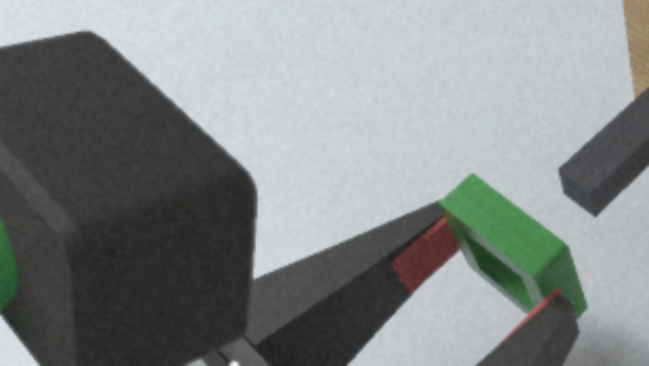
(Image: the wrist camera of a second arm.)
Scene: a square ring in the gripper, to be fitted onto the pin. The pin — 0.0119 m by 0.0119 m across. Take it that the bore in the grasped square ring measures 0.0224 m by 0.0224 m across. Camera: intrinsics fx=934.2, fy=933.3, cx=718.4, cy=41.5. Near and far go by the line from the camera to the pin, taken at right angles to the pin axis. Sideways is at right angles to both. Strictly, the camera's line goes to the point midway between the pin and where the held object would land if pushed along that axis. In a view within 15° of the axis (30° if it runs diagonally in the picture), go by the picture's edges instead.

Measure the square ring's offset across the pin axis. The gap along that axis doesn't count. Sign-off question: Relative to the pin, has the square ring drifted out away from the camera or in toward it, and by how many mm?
Out away from the camera, 3.7 mm
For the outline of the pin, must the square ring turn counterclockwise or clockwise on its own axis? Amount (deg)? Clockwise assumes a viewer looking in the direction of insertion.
0°
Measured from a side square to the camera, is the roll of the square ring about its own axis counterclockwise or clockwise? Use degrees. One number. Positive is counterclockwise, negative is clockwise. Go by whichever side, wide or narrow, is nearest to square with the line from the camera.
29
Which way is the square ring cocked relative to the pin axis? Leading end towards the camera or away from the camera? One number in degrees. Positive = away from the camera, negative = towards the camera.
-1
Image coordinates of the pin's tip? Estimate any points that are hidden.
(576, 193)
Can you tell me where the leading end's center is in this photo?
(531, 241)
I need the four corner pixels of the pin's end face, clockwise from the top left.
(557, 169), (590, 193), (595, 217), (563, 194)
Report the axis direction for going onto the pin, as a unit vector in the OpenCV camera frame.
[0.63, -0.58, 0.52]
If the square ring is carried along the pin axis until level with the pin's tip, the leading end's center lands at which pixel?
(575, 199)
